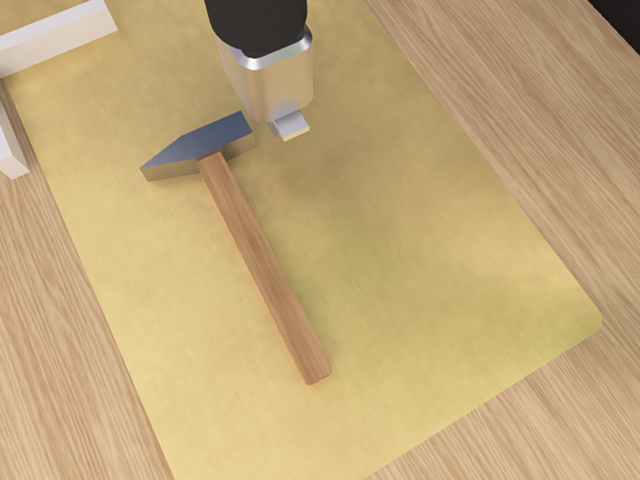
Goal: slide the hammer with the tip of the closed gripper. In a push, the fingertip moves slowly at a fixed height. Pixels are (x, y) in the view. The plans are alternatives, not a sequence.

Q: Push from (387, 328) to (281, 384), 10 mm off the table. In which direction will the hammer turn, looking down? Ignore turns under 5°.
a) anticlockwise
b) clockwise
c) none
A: b

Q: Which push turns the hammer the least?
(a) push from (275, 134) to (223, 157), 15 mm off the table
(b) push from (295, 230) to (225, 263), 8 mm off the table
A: (a)

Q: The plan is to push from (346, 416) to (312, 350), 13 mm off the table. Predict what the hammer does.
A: It slides along with almost no turn.
